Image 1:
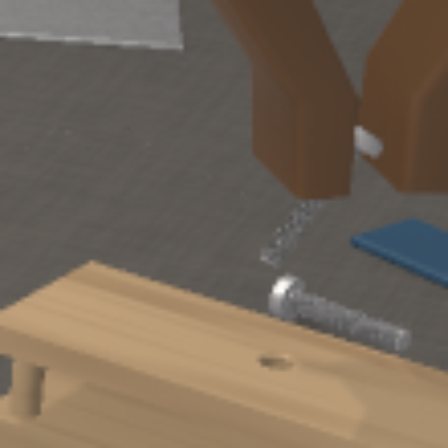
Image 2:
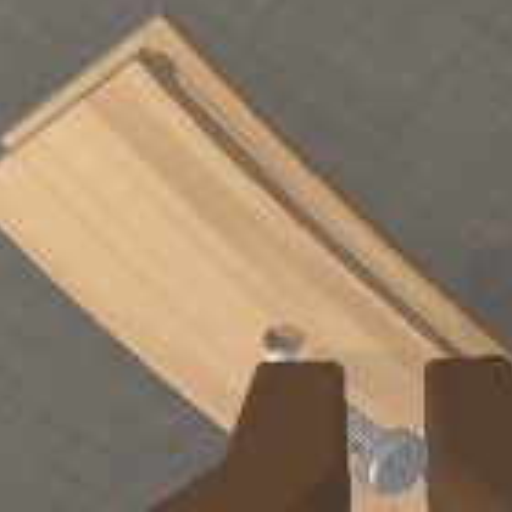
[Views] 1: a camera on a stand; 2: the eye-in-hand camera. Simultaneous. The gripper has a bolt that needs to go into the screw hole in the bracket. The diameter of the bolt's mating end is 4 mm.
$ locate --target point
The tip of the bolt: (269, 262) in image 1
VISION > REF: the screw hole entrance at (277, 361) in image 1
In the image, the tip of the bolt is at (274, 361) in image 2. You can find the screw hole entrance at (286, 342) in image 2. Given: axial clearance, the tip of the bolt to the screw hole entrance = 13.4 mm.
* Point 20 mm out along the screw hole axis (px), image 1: (291, 241)
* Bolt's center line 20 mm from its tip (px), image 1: (346, 156)
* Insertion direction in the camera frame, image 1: [-0.06, 0.92, 0.38]
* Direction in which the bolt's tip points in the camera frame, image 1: [-0.58, 0.81, 0.12]
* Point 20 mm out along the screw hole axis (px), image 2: (275, 440)
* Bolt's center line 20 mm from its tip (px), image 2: (373, 445)
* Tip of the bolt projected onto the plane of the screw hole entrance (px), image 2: (282, 299)
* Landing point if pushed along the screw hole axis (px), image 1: (260, 341)
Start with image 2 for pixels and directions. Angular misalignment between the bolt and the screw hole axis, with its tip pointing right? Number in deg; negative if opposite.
-33
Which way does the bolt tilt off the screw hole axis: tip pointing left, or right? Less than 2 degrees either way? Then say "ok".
Left
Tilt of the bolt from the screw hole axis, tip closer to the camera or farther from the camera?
Farther
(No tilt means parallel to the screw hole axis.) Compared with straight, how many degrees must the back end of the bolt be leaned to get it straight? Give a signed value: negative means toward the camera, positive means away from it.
+9°
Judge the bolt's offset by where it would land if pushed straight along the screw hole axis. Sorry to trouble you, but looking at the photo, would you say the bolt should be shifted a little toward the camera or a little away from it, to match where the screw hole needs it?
away
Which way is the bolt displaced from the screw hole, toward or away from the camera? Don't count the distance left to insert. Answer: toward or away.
toward
